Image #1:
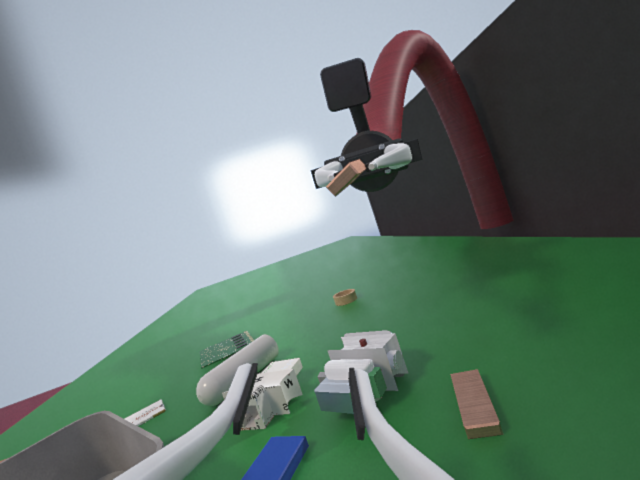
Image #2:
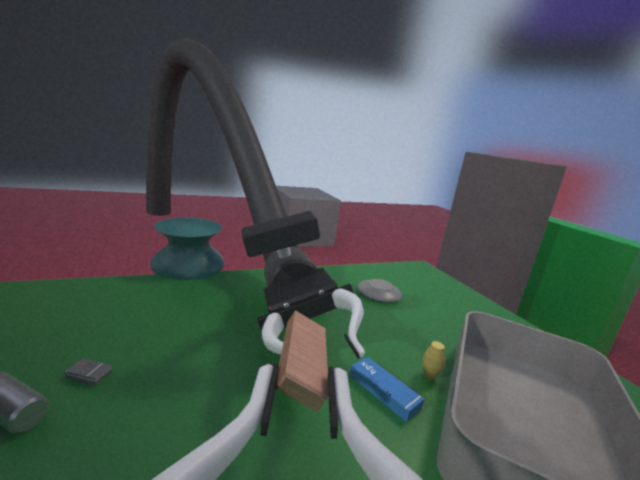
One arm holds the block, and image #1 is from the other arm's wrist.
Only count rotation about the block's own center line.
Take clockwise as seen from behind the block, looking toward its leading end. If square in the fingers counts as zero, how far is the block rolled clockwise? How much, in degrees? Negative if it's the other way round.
29.2
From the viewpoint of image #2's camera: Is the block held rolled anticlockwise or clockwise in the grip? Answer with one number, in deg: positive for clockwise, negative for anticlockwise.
29.2
